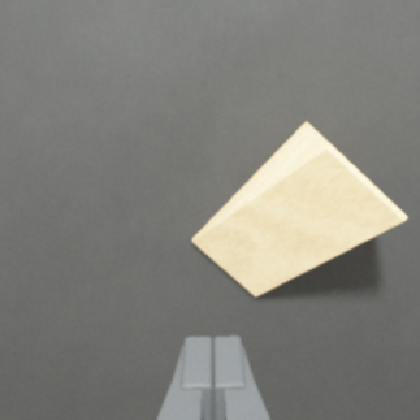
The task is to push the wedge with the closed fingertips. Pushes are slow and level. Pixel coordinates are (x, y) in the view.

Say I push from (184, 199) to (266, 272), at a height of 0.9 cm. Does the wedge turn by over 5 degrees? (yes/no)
yes
